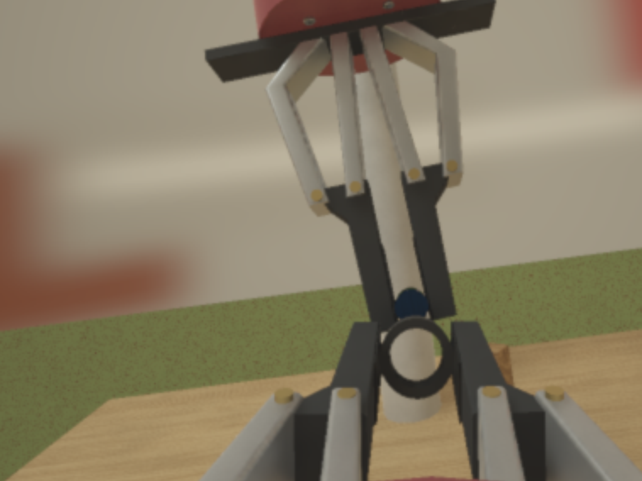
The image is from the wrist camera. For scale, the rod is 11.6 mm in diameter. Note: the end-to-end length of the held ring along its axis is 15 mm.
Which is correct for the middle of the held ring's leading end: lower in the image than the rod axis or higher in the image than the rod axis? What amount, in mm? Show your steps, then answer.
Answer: Leading end at [416, 352], rod at [411, 307]
Gap along the axis ≈ 1.8 mm
Pushed straight on, it lands at [416, 351]
Its miss has a component of 44.8 px toward the bottom of the picture
Scale that way ≈ 3.12 px/mm
Offset = 44.8 / 3.12 = 14.4 mm
Final answer: Lower, 14.4 mm
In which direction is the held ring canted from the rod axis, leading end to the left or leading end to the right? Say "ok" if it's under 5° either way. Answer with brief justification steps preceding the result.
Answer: Leading end at [416, 352]
10 mm back along its center line: [416, 356]
If it were straight, that would be at [416, 355]
The difference has a component of 0.0 px to the right
At about 3.15 px/mm, that's 0.0 / 3.15 = 0.0 mm
Its rear end leans asin(0.0 / 10) = 0° that way
Final answer: ok
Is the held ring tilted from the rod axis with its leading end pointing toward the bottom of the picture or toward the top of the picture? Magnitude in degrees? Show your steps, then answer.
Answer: Leading end at [416, 352]
10 mm back along its center line: [416, 356]
If it were straight, that would be at [416, 355]
The difference has a component of 0.1 px toward the bottom of the picture
At about 3.4 px/mm, that's 0.1 / 3.4 = 0.0 mm
Its rear end leans asin(0.0 / 10) = 0° that way
Final answer: 0°
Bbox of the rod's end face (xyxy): [394, 289, 428, 324]
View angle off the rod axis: 2°
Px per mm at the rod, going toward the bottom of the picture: 3.1
